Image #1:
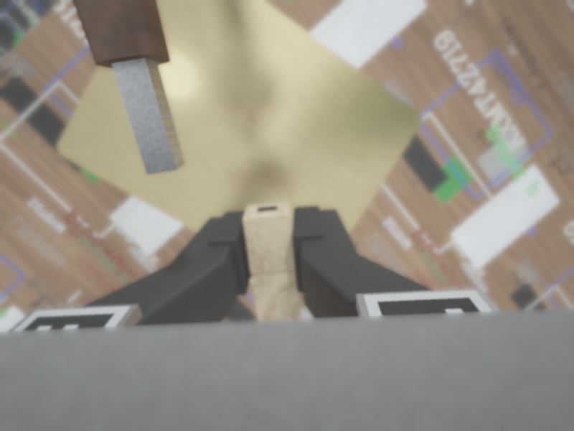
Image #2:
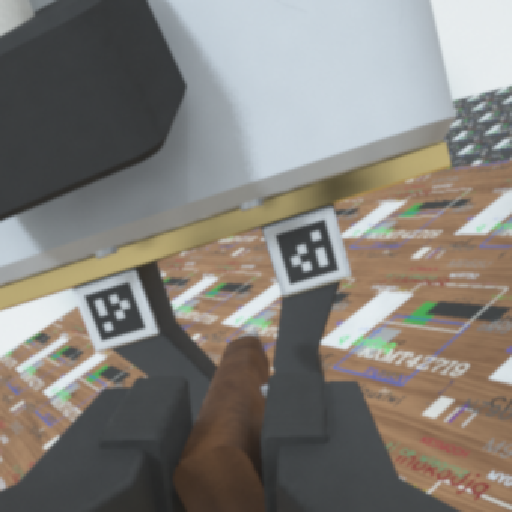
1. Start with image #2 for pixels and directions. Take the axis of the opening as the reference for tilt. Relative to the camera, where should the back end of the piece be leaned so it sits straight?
Away from the camera

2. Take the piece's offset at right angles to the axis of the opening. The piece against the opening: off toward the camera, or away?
toward the camera

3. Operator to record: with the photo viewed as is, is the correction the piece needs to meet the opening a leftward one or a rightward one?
Rightward

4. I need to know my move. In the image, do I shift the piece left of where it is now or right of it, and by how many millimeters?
Right of it, 6 mm

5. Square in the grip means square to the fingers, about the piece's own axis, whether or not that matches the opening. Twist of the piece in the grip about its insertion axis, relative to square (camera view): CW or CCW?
CCW

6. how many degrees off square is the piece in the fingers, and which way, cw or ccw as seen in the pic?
20° ccw
